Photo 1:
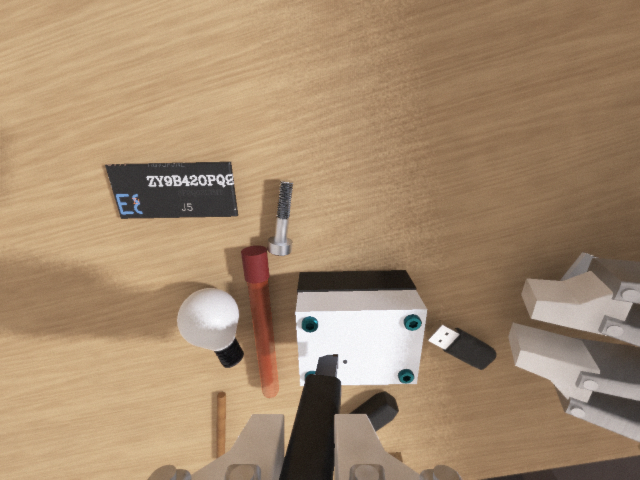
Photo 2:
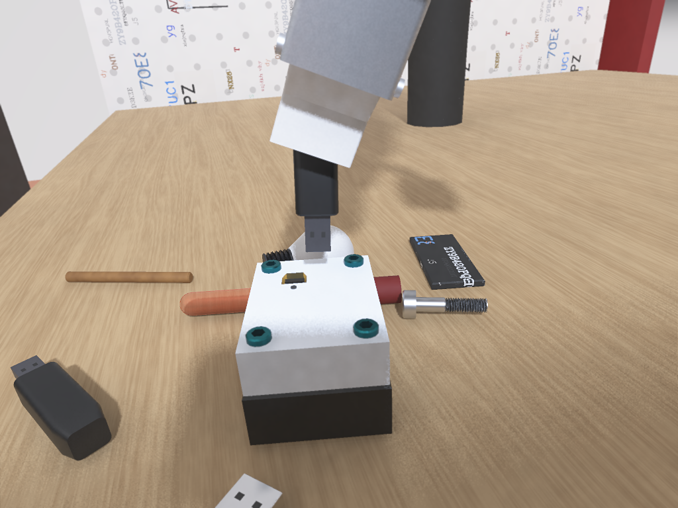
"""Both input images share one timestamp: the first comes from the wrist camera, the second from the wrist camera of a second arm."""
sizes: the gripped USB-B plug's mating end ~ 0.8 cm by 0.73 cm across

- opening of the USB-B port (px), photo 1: x=329, y=361
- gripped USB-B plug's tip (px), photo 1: x=328, y=363
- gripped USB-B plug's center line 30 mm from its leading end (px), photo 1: x=314, y=440
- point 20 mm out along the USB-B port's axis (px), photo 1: x=331, y=404
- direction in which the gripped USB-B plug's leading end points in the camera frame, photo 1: [0.16, -0.33, 0.93]
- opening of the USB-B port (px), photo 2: x=294, y=278
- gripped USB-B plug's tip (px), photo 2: x=318, y=249
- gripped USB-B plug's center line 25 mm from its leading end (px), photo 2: x=316, y=171
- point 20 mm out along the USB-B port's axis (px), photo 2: x=288, y=221
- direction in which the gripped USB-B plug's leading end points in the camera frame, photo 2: [0.01, 0.96, 0.28]
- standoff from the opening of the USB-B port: 10 mm
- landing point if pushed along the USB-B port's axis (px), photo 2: x=320, y=274
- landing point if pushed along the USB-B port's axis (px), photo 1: x=327, y=345
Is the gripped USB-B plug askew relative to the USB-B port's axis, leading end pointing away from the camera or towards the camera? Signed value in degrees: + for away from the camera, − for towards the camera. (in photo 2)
-9
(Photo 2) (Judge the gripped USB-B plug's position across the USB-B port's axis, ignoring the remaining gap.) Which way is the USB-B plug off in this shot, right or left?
It's off to the right.
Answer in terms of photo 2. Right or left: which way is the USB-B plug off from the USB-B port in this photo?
It's off to the right.
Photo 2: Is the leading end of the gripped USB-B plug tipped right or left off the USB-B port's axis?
left
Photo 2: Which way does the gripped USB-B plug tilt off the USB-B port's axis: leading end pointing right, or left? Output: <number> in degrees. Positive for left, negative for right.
3
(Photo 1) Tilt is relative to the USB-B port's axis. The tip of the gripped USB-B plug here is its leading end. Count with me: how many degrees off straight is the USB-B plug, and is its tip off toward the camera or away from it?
3 degrees, away from the camera.
